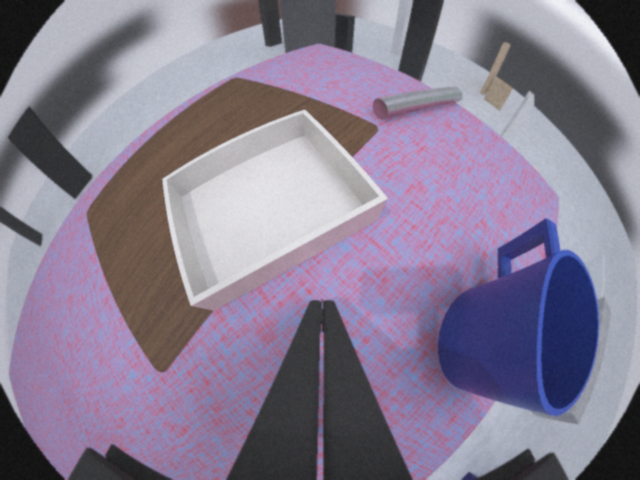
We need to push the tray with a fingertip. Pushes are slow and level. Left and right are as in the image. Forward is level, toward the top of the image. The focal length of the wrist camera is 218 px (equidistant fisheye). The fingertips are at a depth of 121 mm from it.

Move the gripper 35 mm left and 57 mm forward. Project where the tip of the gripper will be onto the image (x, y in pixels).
(270, 216)

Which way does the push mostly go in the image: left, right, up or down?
up

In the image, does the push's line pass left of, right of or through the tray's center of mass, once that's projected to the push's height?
Through it

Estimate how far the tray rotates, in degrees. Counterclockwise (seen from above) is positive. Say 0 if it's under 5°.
0

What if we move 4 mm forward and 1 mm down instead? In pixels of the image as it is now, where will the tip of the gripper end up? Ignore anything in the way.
(322, 298)
